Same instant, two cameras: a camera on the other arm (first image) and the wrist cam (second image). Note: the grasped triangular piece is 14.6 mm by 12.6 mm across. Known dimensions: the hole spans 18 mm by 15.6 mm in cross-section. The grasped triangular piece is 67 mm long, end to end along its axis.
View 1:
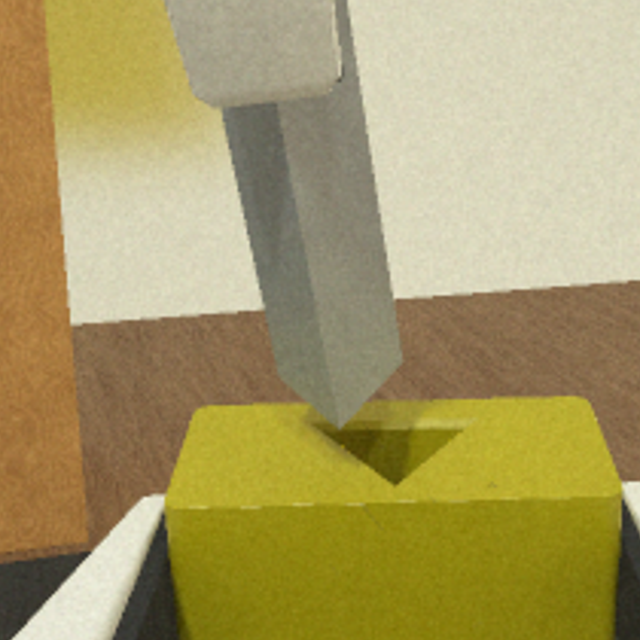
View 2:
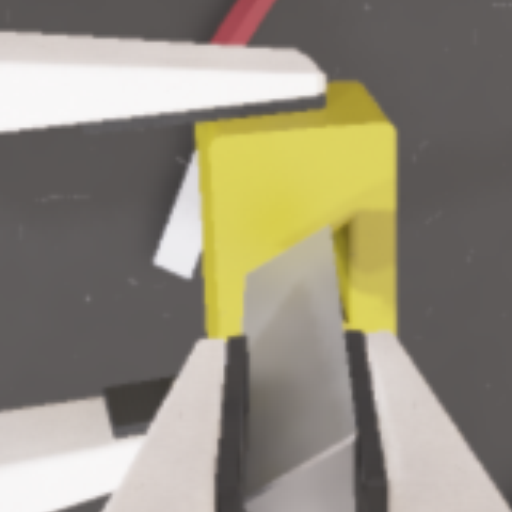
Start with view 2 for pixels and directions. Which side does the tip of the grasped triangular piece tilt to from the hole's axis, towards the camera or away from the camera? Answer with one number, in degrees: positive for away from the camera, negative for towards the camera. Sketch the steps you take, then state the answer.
Tip at [302, 271]
50 mm back along its center line: [311, 425]
If it were straight, that would be at [385, 464]
The difference has a component of 60.1 px towards the camera
At about 7.31 px/mm, that's 60.1 / 7.31 = 8.2 mm
Its rear end leans asin(8.2 / 50) = 9° that way, so its tip points away from the camera
Answer: +9
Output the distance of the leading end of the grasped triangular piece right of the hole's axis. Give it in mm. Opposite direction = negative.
-1.8
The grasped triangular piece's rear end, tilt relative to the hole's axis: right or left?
left
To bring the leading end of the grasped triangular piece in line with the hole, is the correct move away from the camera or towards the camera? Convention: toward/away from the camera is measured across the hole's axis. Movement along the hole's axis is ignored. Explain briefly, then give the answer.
View 2: tip at [302, 271], hole at [318, 279]
View 1: tip at [341, 391], hole at [394, 440]
Let g be the gap along the axis, d the offset away from view 2's camera, and s the offset to the right in view 2
s ≈ -1.8 mm
In view 2 it looks -2.1 mm out along the axis: 0.49 g + 0.87 d + 0.01 s = -2.1
In view 1 it looks 5.7 mm out along the axis: 0.91 g + 0.14 d + 0.4 s = 5.7
Solving: g = 8.1 mm, d = -7.0 mm
Answer: away
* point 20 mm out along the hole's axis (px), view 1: [390, 280]
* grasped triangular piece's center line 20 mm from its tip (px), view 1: [311, 232]
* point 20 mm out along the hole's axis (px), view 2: [346, 342]
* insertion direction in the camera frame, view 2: [-0.24, -0.39, 0.89]
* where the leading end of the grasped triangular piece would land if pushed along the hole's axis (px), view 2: [292, 248]
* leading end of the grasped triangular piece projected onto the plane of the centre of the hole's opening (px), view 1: [343, 456]
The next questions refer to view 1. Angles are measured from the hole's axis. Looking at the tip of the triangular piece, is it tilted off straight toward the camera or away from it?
Away
